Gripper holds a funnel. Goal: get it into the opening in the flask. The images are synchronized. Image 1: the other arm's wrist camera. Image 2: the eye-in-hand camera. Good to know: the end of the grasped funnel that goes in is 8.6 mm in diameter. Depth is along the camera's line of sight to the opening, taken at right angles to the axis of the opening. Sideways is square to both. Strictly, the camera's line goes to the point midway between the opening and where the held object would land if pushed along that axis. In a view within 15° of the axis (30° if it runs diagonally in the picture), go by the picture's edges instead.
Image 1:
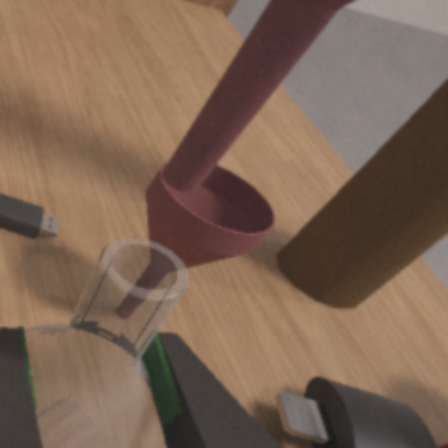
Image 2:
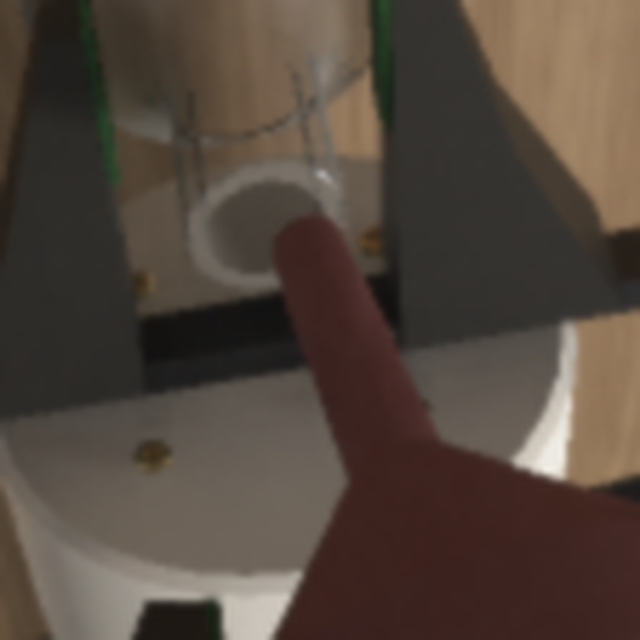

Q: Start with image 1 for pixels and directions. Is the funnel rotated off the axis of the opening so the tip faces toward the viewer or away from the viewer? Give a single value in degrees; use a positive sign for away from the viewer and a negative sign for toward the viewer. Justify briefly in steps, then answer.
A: If it were straight, the funnel would be seen about 60° from end-on
It's seen about 64° from end-on
Its tail end leans 64 - 60 = 4° away from the viewer, so its tip points toward the viewer
=> -4

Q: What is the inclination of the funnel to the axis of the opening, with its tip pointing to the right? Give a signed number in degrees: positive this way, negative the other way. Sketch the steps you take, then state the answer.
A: Tip at x=179, y=180
20 mm back along its center line: x=256, y=71
If it were straight, that would be at x=238, y=69
The difference has a component of 16.9 px to the right
At about 6.94 px/mm, that's 16.9 / 6.94 = 2.4 mm
Its tail end leans asin(2.4 / 20) = 7° that way, so its tip points to the left
=> -7

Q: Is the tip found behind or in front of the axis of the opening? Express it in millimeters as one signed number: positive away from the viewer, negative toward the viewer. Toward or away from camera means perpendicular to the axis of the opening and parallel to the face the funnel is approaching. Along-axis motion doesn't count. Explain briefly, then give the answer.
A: Image 1: tip at x=179, y=180, opening at x=144, y=266
Image 2: tip at x=305, y=244, opening at x=264, y=229
Let g be the gap along the axis, d the offset away from image 1's camera, and s the offset to the right in image 1
s ≈ -1.9 mm
In image 1 it looks 15.8 mm out along the axis: 0.79 g + 0.61 d + 0.01 s = 15.8
In image 2 it looks 2.2 mm out along the axis: 0.66 g - 0.62 d + 0.43 s = 2.2
Solving: g = 13.1 mm, d = 9.0 mm
=> 9.0
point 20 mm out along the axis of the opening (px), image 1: x=195, y=176
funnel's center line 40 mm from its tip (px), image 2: x=431, y=552
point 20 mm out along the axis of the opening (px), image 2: x=285, y=365
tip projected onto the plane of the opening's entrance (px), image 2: x=290, y=156
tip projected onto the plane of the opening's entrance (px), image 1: x=149, y=236
